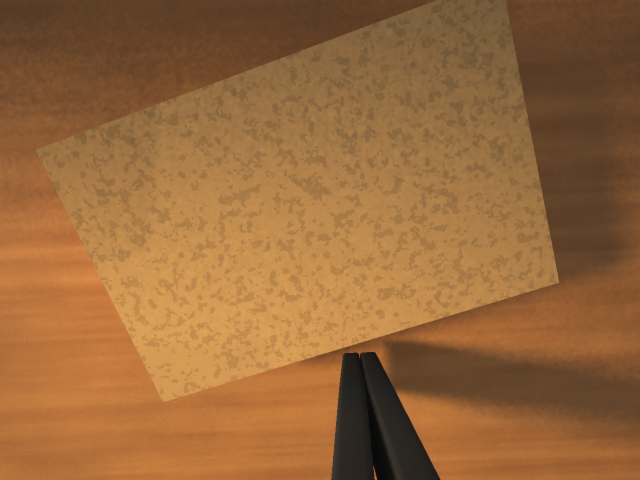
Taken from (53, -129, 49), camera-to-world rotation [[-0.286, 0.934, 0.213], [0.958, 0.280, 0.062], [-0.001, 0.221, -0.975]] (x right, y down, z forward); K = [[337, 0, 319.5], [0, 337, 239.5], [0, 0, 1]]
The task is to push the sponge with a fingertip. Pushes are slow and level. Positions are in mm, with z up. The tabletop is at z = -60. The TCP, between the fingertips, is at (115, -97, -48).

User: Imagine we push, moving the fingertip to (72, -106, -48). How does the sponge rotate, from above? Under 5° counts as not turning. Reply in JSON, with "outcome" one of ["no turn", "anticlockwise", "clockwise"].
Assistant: {"outcome": "anticlockwise"}

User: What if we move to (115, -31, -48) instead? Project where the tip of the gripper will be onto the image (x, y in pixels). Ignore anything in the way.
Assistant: (543, 428)
